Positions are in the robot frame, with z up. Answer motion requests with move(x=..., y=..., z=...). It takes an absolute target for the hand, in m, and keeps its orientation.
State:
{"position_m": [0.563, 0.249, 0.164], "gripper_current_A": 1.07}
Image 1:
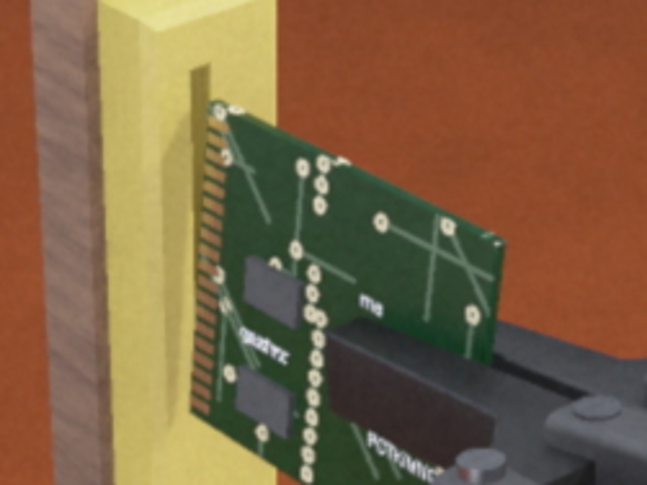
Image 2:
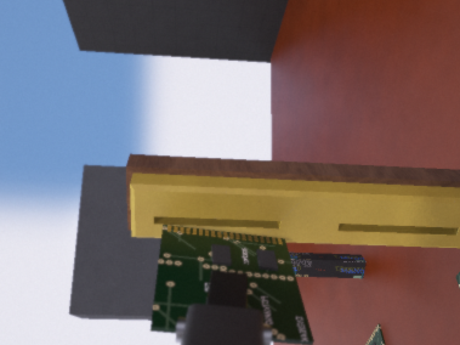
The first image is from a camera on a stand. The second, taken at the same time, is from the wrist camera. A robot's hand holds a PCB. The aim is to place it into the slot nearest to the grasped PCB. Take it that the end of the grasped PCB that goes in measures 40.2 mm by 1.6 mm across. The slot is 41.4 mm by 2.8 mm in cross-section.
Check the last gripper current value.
1.07 A
